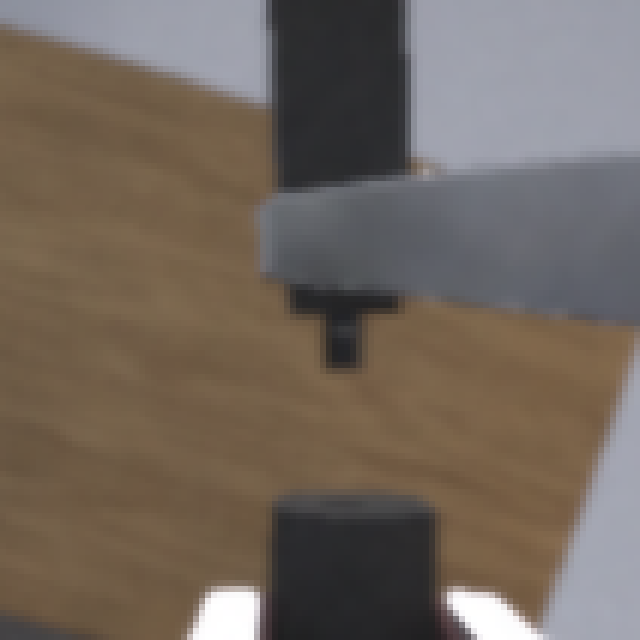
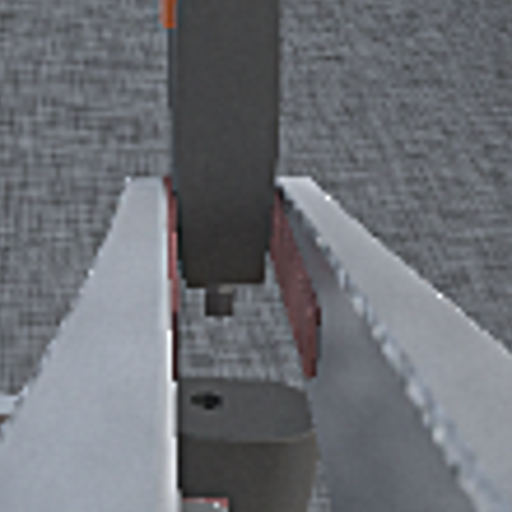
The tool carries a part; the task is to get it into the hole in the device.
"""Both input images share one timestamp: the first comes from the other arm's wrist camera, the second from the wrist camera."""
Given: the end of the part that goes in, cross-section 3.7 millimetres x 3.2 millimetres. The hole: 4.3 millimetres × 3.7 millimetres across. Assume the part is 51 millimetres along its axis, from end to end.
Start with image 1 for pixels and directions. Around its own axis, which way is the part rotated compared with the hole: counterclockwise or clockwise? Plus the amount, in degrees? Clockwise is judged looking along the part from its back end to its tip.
Hard to tell from this view: somewhere between 15° clockwise and 20° counterclockwise. A closer look or another angle would help.

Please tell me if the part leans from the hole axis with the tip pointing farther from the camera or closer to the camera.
Farther

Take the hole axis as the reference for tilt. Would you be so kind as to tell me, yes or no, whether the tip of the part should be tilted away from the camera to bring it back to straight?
No

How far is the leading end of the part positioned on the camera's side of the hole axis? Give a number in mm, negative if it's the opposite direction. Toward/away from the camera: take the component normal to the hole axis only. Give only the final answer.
-0.2

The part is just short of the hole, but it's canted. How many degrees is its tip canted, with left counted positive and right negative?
-2°
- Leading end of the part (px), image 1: [344, 370]
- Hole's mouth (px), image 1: [342, 505]
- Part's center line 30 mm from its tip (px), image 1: [334, 25]
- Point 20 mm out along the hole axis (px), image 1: [344, 274]
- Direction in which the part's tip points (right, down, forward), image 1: [0.03, 0.96, 0.28]
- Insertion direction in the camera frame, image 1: [0.00, 0.98, 0.21]
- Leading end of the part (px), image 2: [218, 312]
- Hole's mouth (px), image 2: [207, 400]
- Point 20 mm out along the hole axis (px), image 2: [223, 245]
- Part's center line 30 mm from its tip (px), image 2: [222, 51]
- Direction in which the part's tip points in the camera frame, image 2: [0.01, 0.94, 0.33]
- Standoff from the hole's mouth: 11.7 mm
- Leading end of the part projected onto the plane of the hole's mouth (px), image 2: [209, 400]
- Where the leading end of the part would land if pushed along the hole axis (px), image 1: [342, 505]
